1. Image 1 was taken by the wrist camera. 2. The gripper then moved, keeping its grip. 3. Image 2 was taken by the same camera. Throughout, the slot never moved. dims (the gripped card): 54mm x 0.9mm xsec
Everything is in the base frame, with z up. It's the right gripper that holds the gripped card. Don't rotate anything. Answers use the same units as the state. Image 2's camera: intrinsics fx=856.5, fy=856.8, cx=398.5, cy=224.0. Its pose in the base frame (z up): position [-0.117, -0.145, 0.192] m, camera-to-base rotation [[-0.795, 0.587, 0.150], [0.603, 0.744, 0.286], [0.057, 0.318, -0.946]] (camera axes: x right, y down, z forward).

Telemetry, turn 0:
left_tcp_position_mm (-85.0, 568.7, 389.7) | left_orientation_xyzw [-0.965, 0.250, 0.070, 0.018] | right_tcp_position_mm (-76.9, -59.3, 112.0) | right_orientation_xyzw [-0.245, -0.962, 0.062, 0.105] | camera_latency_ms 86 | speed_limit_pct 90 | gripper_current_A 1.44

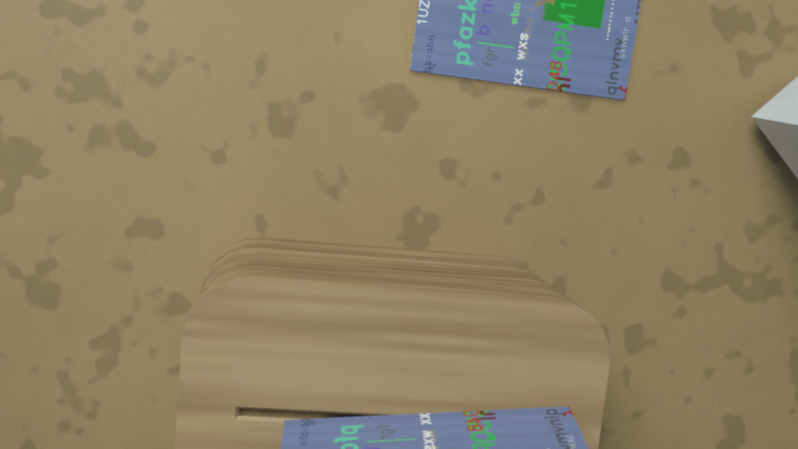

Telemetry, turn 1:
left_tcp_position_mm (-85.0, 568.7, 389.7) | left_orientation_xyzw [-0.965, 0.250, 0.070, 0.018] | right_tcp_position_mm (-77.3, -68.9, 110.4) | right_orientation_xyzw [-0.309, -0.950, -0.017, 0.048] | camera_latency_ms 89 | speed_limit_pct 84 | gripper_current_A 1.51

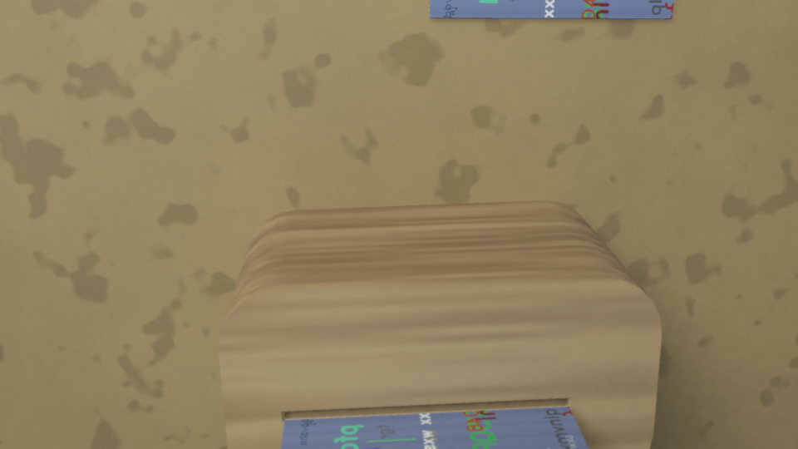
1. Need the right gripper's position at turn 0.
(-76.9, -59.3, 112.0)
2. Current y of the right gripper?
-68.9 mm
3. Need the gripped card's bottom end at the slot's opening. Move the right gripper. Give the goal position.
(-77.4, -68.7, 108.8)
